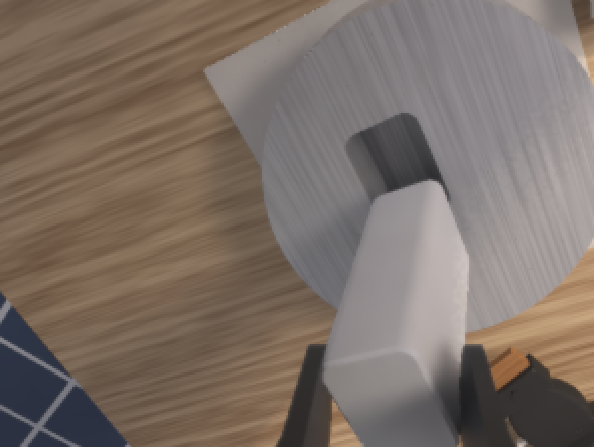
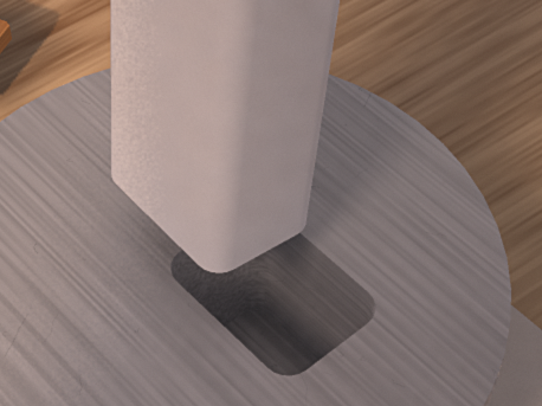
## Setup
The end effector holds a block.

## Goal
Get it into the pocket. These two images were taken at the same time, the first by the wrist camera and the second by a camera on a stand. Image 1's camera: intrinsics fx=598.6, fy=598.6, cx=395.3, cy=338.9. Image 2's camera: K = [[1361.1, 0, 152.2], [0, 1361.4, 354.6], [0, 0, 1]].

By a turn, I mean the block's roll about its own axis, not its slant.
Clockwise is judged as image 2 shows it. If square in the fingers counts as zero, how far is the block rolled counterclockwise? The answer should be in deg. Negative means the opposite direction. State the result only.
22
